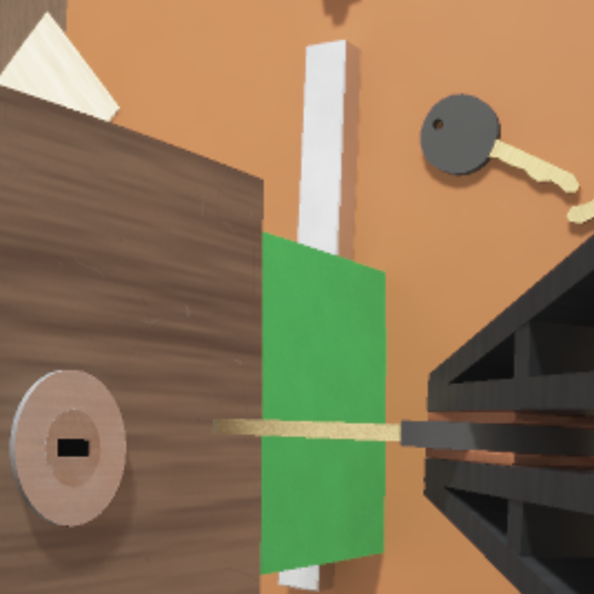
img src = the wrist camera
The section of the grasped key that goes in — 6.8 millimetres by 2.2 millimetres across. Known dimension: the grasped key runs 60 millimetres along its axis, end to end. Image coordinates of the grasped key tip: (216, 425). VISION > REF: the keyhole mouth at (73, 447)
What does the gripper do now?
Move the grasped key 3.4 mm toward the bottom of the picture and 3.4 mm nearer to the camera. Then push it straight in.
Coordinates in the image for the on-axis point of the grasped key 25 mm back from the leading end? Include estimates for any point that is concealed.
(362, 431)
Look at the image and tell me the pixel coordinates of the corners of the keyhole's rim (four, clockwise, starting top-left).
(57, 439), (89, 439), (89, 456), (57, 456)
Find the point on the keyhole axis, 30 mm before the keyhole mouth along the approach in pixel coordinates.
(217, 448)
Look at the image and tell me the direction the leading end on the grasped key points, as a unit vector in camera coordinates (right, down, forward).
[-0.81, -0.07, 0.59]
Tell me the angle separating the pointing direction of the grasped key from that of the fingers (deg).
43
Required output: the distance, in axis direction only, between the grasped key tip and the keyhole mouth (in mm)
27.2
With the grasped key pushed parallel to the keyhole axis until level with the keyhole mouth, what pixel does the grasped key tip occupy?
(87, 427)
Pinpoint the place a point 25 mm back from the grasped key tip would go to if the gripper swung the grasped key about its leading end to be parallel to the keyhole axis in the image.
(362, 425)
